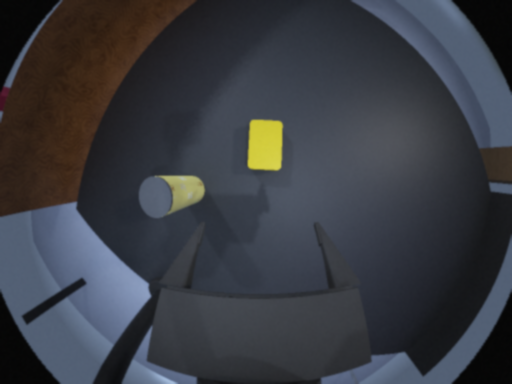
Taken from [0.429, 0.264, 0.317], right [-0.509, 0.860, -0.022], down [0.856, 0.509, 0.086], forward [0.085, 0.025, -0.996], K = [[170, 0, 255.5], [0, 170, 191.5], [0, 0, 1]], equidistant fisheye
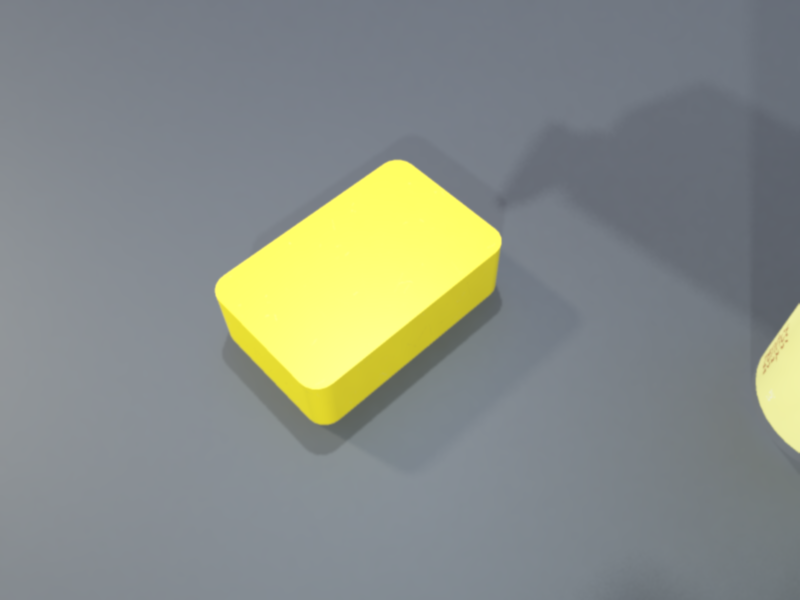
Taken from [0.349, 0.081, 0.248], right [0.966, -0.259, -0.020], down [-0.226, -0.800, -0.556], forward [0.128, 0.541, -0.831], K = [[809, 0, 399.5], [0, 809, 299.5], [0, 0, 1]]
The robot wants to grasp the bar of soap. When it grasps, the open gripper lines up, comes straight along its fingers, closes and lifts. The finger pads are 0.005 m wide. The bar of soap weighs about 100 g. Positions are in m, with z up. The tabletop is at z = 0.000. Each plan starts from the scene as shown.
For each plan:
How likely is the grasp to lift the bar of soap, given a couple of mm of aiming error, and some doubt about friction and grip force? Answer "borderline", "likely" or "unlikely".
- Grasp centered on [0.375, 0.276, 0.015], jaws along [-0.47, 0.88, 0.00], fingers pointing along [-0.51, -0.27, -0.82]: unlikely
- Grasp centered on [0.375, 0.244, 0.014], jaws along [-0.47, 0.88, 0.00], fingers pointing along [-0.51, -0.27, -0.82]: likely
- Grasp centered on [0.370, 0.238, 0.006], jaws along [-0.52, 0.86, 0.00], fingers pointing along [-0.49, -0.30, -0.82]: likely
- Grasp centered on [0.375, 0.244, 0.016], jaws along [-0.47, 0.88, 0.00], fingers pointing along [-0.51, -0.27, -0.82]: likely
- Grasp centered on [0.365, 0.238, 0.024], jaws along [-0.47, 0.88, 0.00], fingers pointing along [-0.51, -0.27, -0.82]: borderline
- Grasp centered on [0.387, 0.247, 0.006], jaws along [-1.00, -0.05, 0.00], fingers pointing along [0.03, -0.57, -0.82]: unlikely
